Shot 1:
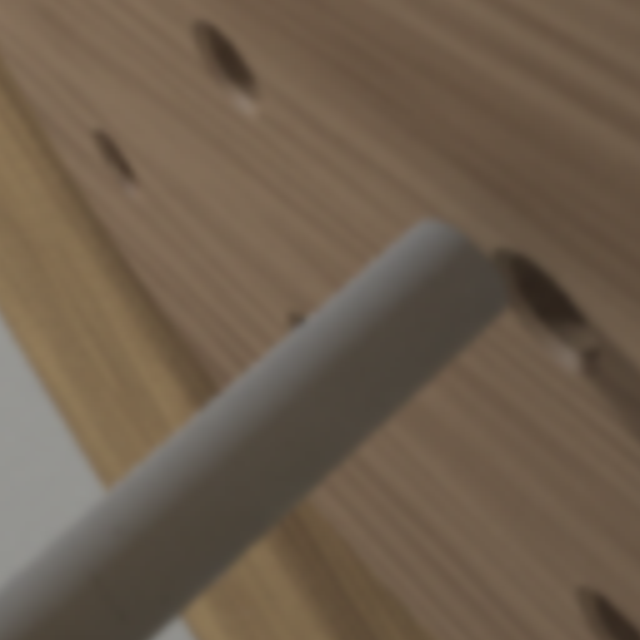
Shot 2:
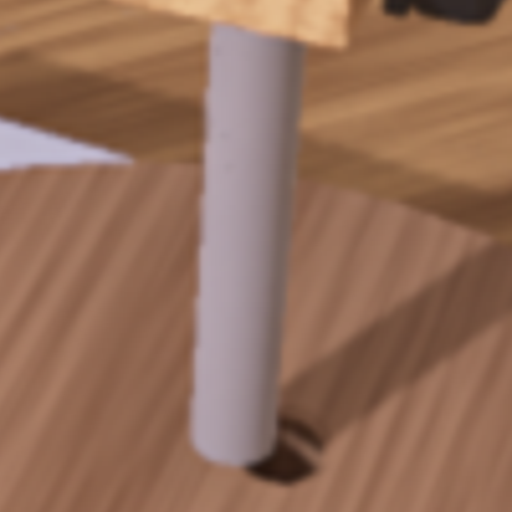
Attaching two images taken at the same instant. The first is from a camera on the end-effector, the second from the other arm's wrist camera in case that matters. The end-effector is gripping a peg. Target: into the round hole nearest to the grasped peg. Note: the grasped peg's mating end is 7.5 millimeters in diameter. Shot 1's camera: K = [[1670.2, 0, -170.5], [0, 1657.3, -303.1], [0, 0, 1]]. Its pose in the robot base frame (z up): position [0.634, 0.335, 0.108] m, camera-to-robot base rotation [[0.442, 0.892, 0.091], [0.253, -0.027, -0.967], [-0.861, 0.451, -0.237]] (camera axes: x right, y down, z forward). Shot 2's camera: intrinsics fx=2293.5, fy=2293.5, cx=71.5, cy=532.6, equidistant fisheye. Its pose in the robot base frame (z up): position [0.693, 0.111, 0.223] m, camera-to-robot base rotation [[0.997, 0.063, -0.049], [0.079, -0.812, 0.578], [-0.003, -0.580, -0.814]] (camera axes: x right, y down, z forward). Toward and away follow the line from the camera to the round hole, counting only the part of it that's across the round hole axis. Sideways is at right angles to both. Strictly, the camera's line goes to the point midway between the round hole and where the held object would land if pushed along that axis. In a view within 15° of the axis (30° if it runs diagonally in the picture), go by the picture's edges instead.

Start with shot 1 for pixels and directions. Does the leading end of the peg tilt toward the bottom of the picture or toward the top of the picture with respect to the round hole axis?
Up
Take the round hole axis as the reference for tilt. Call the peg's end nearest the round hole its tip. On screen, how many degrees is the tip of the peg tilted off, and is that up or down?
6.0°, up
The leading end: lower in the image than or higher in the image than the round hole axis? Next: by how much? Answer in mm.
5.0 mm higher
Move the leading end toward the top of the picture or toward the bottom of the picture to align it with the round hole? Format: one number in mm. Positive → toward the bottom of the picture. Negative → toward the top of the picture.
5.0
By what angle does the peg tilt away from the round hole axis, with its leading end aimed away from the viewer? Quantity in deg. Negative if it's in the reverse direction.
9.7
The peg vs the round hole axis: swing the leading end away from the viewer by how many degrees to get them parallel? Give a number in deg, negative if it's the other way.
-9.7
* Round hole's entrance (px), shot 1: (545, 311)
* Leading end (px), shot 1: (459, 268)
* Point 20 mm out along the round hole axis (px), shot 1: (305, 480)
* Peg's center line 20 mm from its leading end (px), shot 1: (252, 454)
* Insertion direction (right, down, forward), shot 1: [0.86, -0.45, 0.24]
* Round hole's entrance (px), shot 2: (282, 443)
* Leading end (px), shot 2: (233, 437)
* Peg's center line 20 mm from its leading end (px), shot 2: (245, 255)
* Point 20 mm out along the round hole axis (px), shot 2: (298, 297)
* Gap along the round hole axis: 3.3 mm
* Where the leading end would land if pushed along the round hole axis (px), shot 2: (231, 459)
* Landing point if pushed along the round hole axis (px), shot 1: (496, 243)
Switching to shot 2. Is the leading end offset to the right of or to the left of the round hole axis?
Left
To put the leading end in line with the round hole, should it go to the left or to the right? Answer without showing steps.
Right
